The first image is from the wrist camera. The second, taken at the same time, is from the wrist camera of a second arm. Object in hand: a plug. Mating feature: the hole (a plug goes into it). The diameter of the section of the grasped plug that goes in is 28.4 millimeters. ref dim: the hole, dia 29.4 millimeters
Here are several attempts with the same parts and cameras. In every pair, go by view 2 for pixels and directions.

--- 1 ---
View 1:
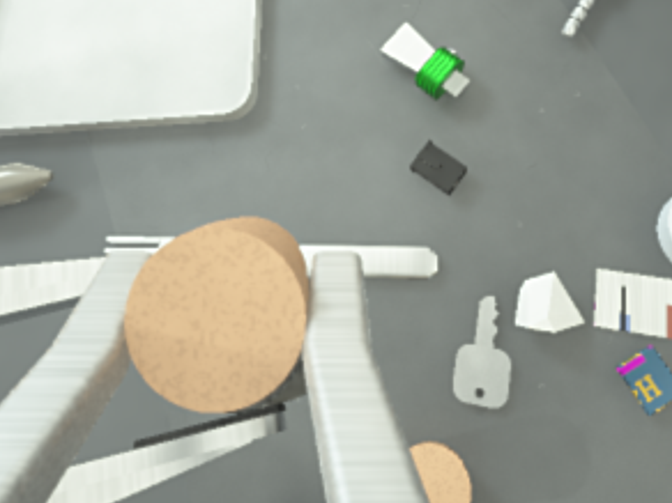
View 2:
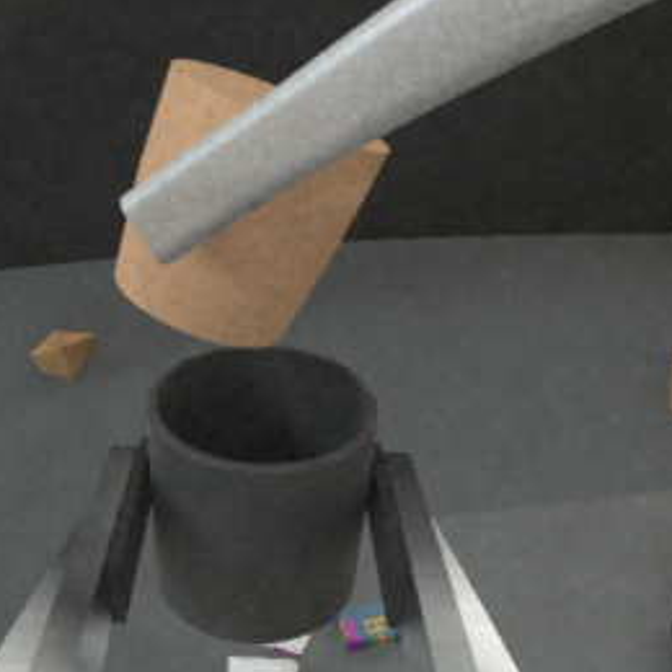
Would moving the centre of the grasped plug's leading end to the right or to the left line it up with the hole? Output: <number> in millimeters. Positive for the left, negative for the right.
-9
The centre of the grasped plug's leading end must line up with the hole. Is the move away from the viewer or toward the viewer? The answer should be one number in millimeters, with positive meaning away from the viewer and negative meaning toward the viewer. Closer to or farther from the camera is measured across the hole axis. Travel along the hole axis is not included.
-9
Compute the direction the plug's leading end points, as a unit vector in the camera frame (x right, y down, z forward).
[-0.37, 0.79, 0.49]

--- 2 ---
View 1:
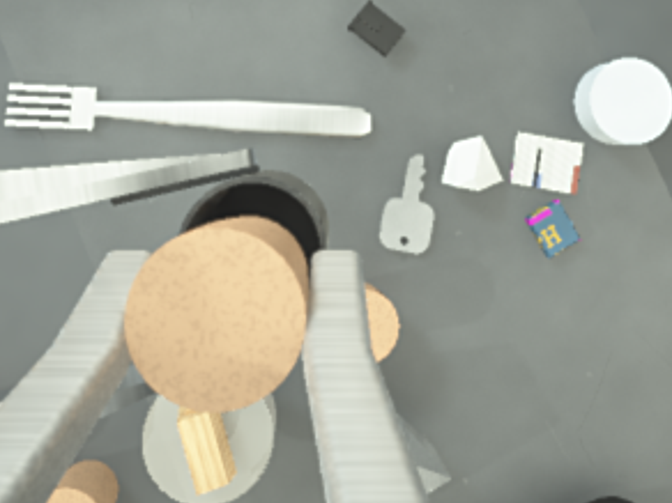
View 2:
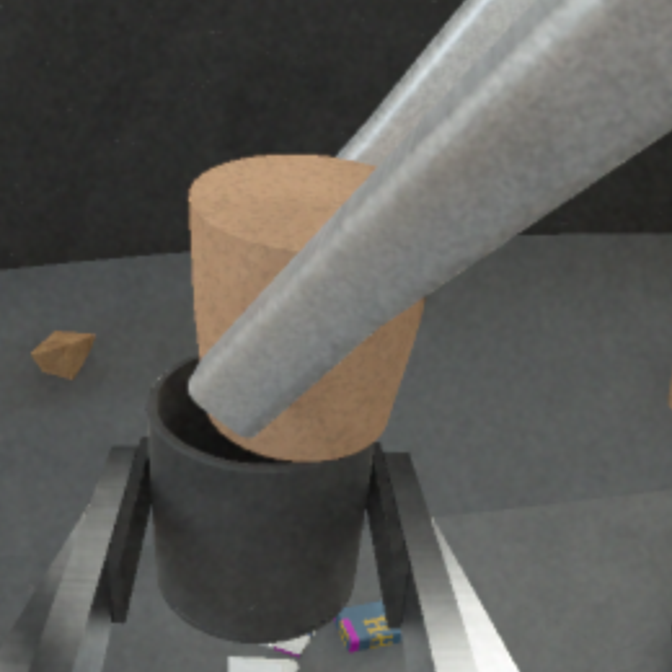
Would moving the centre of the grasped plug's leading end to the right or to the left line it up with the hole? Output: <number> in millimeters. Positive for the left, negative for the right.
+5
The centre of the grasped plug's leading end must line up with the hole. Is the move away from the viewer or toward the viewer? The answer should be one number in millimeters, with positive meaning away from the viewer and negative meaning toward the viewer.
+1
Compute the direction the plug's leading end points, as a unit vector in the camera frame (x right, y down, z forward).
[-0.04, 0.77, 0.63]

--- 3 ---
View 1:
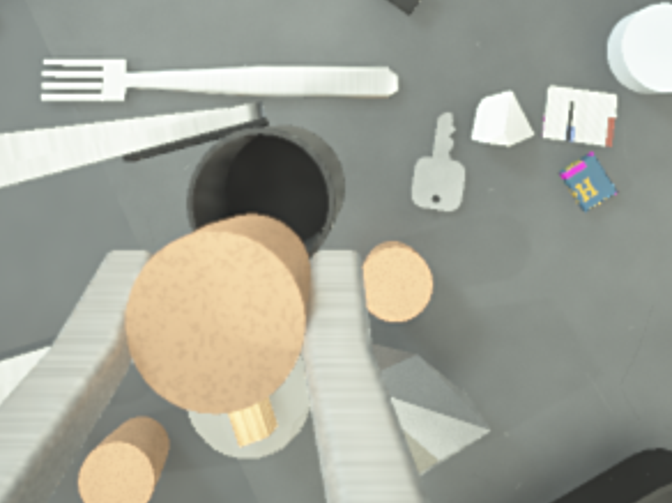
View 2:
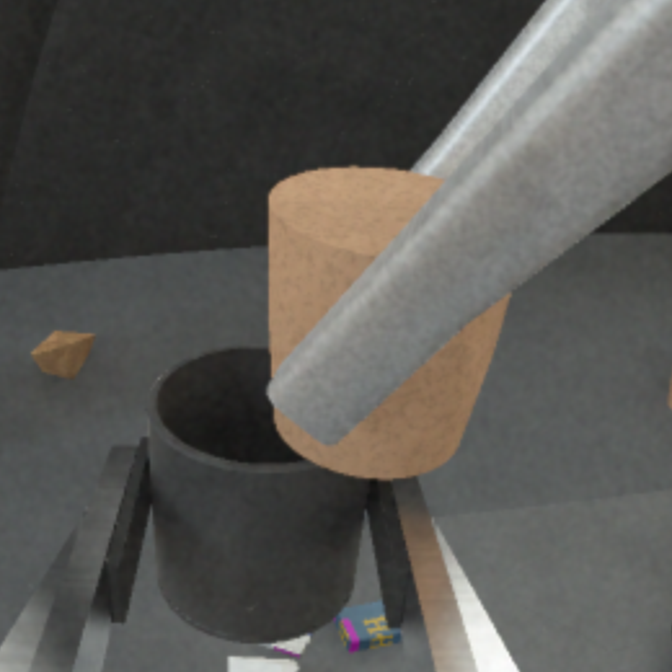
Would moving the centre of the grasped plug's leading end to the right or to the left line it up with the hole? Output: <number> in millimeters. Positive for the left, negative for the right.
+14
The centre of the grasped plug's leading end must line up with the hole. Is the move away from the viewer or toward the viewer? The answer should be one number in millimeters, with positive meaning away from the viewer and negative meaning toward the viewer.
+4
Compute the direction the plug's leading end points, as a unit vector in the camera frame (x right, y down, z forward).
[-0.04, 0.80, 0.60]

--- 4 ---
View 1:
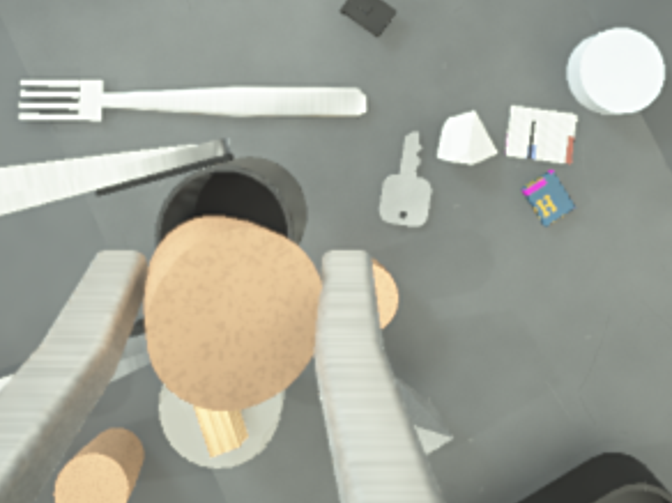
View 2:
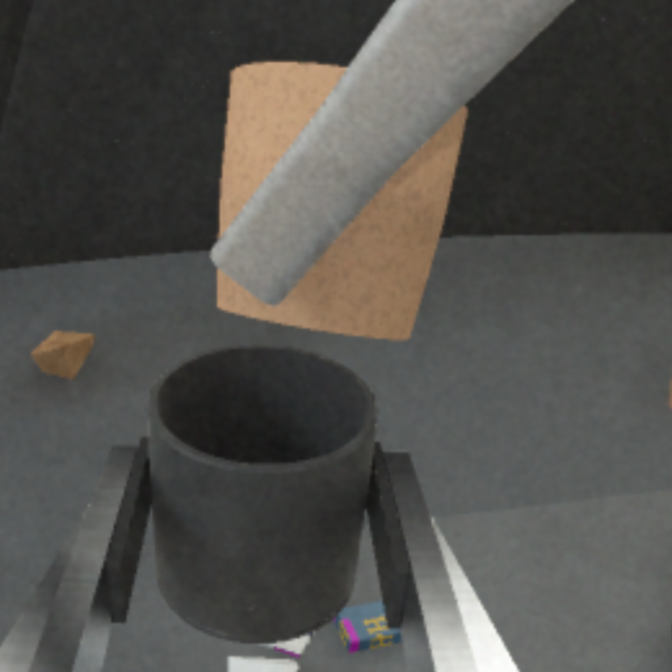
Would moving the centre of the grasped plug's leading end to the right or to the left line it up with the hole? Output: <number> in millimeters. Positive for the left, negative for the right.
+6
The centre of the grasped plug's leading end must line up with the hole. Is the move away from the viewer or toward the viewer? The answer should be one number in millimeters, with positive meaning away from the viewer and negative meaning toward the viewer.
+1
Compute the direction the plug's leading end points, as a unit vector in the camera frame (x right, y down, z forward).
[-0.15, 0.96, 0.24]
